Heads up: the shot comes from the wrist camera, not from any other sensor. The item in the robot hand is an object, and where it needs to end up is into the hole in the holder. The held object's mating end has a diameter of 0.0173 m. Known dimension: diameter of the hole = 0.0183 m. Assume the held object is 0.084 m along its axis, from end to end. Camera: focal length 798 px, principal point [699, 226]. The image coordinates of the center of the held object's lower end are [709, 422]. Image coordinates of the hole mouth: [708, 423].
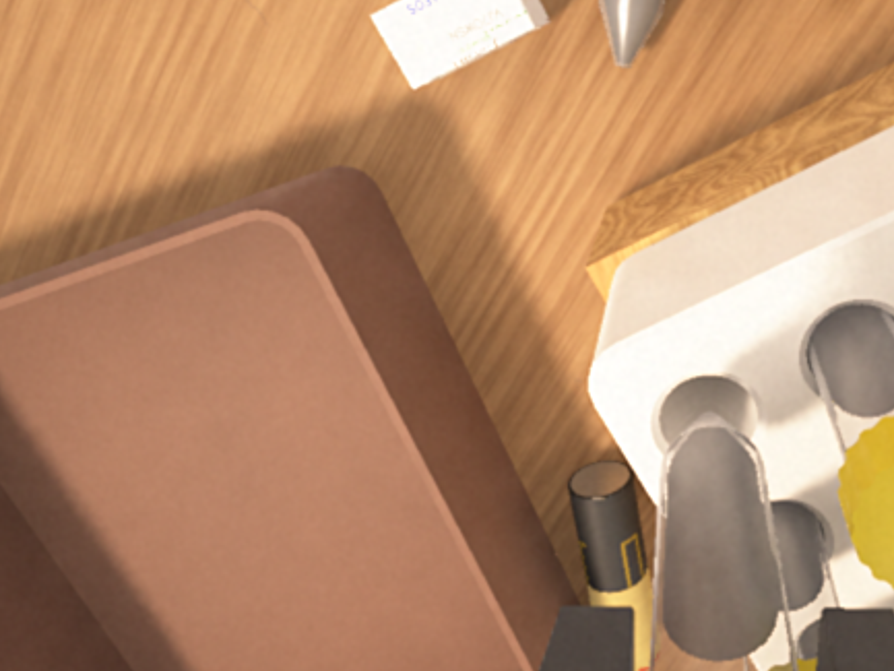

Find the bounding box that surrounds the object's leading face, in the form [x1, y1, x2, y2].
[697, 412, 721, 432]
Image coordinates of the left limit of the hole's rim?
[658, 426]
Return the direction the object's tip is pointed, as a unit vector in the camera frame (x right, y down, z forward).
[-0.02, -0.29, 0.96]
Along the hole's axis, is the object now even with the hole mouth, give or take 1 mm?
yes
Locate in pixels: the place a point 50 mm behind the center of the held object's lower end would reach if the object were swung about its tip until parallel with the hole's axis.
[721, 637]
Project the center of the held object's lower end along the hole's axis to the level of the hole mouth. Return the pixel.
[709, 422]
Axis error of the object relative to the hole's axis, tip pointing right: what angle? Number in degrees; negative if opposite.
0.0
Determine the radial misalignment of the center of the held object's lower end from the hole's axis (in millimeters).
0.4 mm
